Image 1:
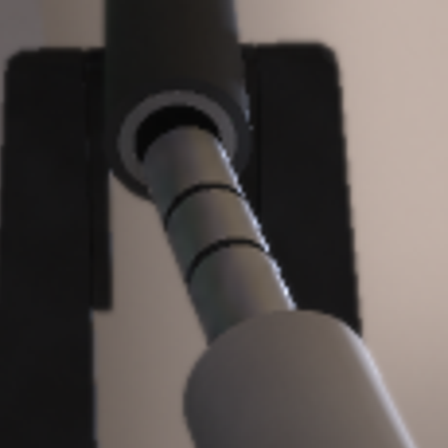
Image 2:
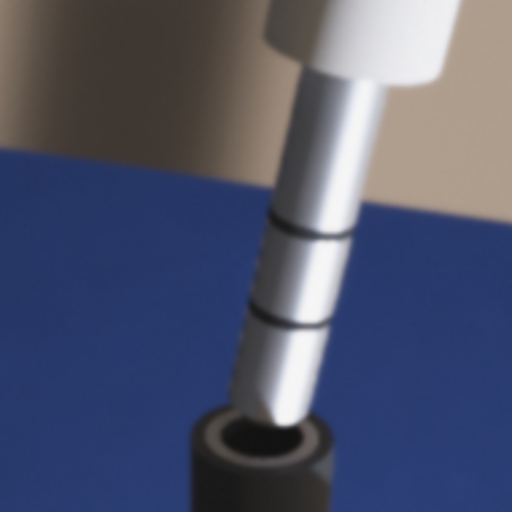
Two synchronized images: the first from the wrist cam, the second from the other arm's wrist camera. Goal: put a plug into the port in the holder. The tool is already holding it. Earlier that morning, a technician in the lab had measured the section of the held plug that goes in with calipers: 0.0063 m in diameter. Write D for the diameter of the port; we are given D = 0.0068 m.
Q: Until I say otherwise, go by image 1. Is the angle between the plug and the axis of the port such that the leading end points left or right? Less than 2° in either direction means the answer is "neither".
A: Left
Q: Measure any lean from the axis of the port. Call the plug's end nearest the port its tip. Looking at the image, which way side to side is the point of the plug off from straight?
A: Left
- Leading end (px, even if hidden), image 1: x=181, y=158
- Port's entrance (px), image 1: x=177, y=142
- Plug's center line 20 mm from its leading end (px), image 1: x=242, y=305
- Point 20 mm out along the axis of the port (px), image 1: x=186, y=288
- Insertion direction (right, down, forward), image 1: [-0.02, -0.48, 0.88]
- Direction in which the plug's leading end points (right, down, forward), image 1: [-0.19, -0.47, 0.86]
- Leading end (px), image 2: x=264, y=411
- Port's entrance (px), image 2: x=261, y=436
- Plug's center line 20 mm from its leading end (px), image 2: x=319, y=180
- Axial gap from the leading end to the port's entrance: 2 mm
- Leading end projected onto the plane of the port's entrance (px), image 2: x=264, y=436
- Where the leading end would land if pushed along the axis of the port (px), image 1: x=180, y=142
